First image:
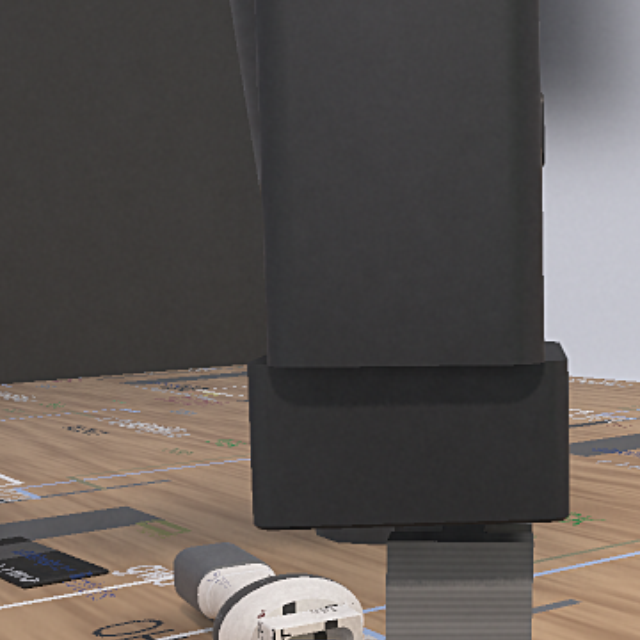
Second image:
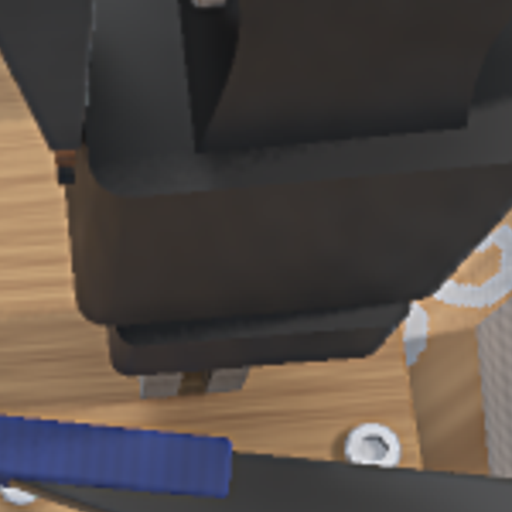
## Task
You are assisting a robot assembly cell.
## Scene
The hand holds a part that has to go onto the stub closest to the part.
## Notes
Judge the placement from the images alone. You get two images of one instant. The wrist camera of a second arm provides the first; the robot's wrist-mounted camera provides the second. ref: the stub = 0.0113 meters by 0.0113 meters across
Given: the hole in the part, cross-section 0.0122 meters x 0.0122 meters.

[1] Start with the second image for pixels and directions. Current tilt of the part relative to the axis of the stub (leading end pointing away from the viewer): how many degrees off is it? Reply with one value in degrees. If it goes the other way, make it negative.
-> 2
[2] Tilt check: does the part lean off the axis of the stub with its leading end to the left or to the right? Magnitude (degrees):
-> 1° left
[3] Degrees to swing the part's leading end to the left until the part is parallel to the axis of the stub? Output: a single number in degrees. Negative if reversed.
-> -1
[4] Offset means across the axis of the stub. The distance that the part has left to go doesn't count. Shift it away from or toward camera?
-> Away
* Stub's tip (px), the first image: (463, 527)
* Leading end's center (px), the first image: (423, 499)
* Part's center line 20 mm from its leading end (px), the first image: (417, 252)
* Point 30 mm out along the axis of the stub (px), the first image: (470, 156)
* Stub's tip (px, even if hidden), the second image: (226, 213)
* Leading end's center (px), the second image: (231, 240)
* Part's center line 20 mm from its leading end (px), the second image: (261, 165)
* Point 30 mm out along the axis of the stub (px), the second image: (268, 74)
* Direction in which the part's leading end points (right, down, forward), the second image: [0.12, 0.22, 0.97]
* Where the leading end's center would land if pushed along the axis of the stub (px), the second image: (228, 248)
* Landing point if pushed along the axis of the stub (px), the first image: (422, 527)
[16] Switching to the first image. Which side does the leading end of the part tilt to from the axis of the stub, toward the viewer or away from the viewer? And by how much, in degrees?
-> 0°
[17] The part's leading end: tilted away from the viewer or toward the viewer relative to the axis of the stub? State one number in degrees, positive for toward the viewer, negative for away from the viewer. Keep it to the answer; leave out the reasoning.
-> 0
